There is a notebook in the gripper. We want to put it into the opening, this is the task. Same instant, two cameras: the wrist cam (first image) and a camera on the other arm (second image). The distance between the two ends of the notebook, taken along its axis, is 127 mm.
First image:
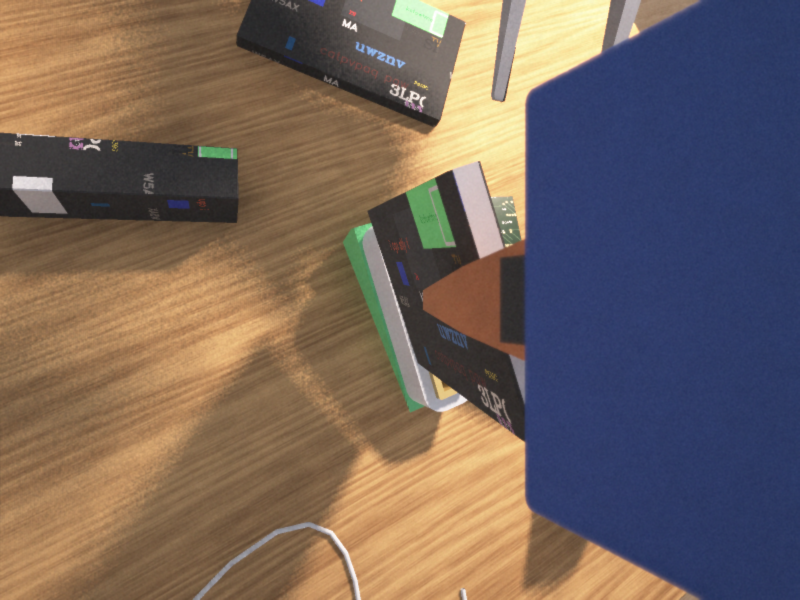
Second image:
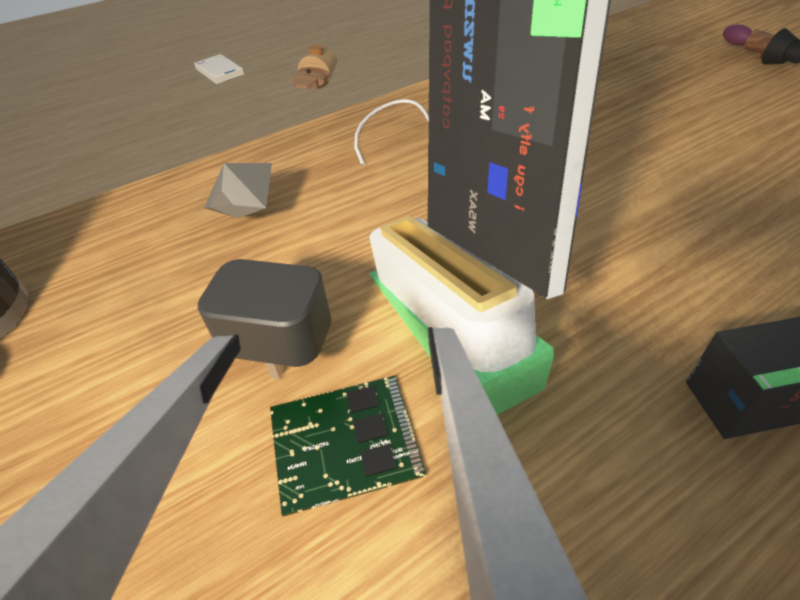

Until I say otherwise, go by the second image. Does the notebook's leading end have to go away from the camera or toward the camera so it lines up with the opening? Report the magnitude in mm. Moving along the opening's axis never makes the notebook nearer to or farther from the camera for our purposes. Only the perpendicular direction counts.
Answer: 10.9 mm away

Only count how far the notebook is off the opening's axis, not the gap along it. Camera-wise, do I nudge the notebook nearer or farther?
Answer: farther

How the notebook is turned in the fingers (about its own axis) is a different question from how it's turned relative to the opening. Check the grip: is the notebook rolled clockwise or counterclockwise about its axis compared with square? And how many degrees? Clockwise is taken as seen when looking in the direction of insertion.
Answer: 21° counterclockwise

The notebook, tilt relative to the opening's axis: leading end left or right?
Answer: Left

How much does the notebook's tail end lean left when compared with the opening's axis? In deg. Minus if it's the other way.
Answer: -9

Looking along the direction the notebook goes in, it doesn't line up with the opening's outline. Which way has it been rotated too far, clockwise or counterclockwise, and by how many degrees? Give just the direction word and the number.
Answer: counterclockwise 2

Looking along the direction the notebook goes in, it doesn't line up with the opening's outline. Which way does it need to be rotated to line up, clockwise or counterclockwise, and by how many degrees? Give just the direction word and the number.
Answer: clockwise 2

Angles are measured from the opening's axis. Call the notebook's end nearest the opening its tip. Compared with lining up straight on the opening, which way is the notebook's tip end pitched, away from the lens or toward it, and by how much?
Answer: Toward the lens, 5°

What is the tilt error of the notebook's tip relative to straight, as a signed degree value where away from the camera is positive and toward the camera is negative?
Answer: -5°
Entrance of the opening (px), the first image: [431, 314]
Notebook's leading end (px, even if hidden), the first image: [401, 285]
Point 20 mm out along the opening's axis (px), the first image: [449, 316]
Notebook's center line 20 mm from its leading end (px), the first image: [411, 287]
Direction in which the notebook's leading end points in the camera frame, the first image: [-0.22, -0.08, 0.97]
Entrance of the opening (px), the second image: [438, 252]
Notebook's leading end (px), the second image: [486, 256]
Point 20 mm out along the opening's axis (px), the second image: [432, 209]
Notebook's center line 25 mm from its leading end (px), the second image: [491, 195]
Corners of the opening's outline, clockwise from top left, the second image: [388, 227], [406, 220], [504, 286], [481, 296]
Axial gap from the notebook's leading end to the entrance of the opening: 1.5 mm
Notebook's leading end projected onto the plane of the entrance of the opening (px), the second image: [487, 259]
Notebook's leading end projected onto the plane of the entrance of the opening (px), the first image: [400, 285]

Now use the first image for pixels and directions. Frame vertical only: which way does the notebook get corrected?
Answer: Toward the bottom
